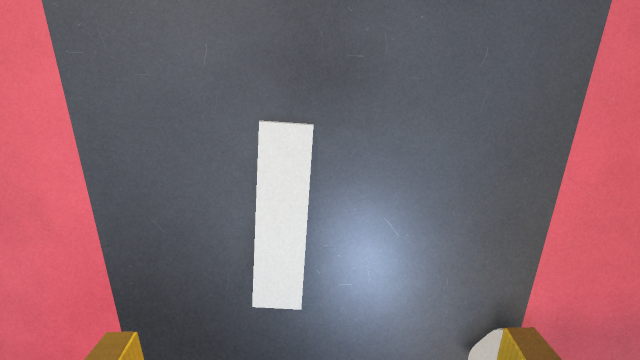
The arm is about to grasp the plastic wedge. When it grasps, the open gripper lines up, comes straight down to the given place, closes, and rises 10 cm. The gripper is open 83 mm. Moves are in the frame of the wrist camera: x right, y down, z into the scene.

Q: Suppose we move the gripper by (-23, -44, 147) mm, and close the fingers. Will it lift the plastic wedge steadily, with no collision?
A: Yes.

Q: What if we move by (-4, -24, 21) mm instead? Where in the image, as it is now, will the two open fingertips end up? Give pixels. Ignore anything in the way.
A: (163, 242) and (450, 239)

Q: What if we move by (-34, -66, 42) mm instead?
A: (100, 111) and (341, 108)
